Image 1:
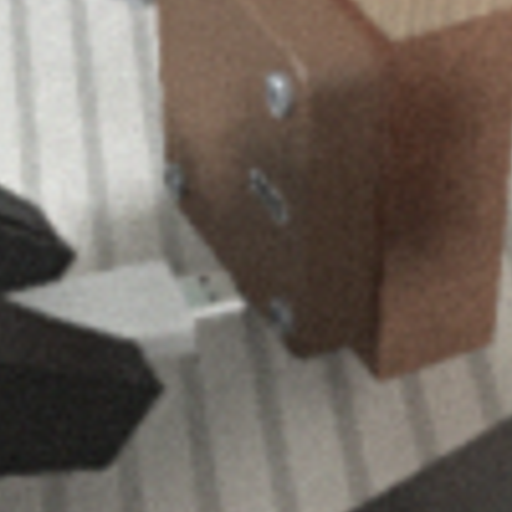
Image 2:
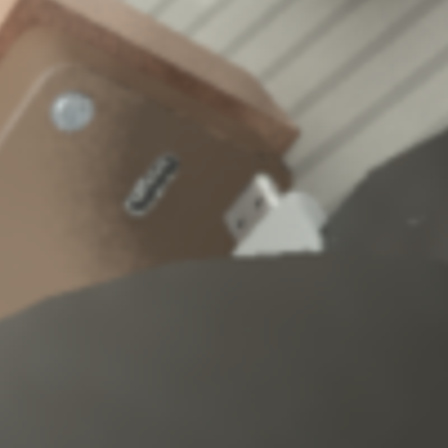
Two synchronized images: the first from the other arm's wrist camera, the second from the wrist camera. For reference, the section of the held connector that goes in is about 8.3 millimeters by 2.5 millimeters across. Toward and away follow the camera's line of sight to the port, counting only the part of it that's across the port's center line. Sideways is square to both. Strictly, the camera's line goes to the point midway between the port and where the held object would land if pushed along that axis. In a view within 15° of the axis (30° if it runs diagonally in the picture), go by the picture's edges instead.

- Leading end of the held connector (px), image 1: (234, 291)
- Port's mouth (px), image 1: (268, 195)
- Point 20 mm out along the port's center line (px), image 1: (119, 241)
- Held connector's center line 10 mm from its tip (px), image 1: (156, 309)
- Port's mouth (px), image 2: (152, 184)
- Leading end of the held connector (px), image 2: (247, 198)
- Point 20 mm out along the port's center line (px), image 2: (217, 277)
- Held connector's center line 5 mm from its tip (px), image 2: (261, 224)
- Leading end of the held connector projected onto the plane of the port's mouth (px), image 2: (221, 165)
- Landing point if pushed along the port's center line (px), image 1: (291, 272)
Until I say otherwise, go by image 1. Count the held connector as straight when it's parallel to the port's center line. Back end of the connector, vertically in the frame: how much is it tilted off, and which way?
4°, up
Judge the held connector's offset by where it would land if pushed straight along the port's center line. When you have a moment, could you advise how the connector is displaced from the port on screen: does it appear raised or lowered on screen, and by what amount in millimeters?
Lowered, 9.6 mm
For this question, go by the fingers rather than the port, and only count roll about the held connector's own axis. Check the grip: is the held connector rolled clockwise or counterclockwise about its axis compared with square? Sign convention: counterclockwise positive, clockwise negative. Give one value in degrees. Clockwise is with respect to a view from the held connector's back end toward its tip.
6
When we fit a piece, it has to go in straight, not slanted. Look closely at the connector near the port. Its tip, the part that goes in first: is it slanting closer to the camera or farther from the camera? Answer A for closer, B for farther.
A
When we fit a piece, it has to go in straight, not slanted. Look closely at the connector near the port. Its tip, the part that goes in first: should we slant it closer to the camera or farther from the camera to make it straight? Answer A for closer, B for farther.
B
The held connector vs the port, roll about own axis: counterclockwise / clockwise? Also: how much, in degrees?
Counterclockwise, 2 degrees
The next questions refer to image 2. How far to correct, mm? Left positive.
8.6 mm
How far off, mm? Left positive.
-8.6 mm
